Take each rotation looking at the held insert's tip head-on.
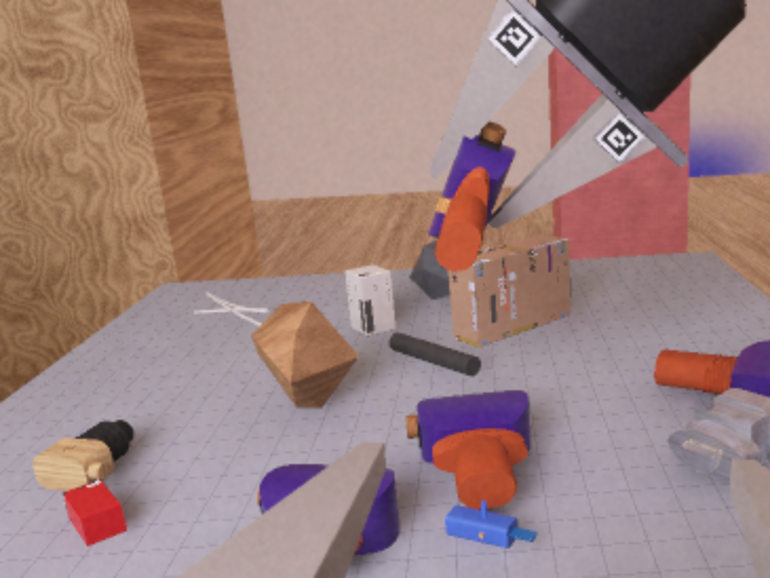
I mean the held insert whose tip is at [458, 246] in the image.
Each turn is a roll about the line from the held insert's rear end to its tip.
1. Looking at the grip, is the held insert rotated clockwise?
No

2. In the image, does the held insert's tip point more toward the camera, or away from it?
Toward
